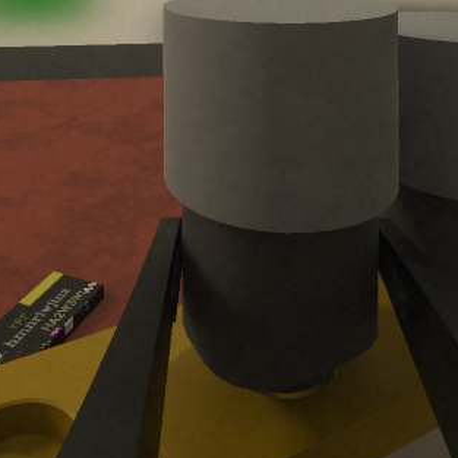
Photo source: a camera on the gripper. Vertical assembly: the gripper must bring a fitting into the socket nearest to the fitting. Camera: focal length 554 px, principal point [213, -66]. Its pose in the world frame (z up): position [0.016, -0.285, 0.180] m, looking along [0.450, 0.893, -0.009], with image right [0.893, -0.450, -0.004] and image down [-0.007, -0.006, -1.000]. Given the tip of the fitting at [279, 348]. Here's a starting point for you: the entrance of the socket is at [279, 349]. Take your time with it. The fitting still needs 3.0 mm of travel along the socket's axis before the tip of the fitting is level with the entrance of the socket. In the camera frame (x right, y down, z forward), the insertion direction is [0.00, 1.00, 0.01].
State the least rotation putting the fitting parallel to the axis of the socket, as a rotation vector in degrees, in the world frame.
[0, 0, 0]

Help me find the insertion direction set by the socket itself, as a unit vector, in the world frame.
[0.00, 0.00, -1.00]

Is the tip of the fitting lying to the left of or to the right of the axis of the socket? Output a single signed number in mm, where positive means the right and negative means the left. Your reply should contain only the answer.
-0.1

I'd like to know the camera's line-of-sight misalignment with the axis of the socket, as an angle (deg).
53

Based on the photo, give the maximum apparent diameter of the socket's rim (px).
114

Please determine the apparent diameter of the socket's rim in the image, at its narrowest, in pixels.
84

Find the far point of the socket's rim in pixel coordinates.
[279, 310]

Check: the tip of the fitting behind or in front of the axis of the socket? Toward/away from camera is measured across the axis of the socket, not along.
in front

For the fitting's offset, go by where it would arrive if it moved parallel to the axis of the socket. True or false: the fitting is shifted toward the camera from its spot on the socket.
True

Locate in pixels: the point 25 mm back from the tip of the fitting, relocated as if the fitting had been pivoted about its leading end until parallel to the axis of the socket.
[279, 241]

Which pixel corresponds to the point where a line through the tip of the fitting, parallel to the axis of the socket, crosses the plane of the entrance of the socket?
[279, 361]

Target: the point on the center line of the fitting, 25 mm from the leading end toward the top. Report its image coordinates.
[279, 241]

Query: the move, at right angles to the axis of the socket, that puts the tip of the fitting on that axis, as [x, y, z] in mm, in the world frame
[2.1, 3.2, 0.0]
